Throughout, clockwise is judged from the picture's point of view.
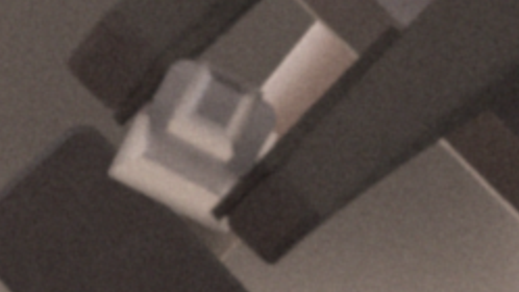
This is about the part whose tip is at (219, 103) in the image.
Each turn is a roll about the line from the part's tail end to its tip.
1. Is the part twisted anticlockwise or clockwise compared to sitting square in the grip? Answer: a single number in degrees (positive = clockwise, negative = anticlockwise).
-17
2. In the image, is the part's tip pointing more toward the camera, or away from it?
Toward
